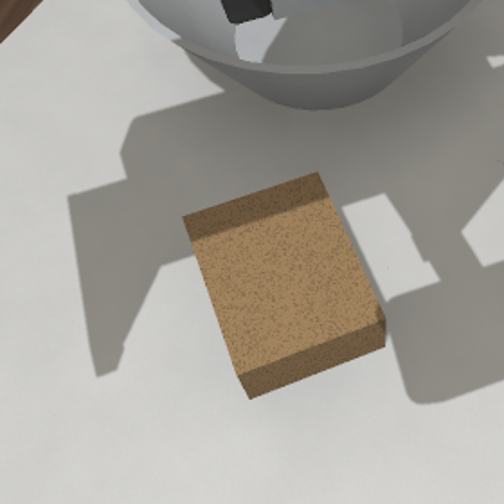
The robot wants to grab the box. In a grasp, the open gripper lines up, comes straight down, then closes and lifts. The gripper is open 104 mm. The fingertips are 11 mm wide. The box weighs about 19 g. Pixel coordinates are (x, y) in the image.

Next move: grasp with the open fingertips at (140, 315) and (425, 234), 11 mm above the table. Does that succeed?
Yes
